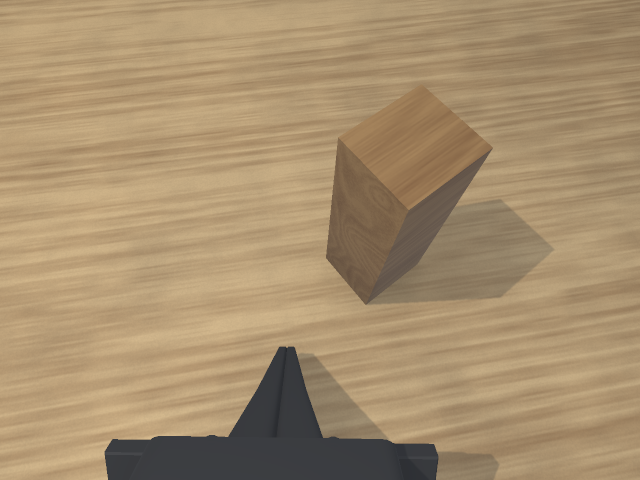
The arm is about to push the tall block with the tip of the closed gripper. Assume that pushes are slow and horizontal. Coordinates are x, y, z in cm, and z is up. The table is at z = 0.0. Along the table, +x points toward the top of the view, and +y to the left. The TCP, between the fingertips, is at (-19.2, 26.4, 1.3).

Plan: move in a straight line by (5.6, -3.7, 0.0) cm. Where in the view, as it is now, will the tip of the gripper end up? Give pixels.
(367, 236)

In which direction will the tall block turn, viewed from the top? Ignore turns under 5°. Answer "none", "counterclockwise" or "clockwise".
clockwise

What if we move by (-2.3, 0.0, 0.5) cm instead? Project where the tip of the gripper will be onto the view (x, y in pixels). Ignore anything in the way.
(284, 410)
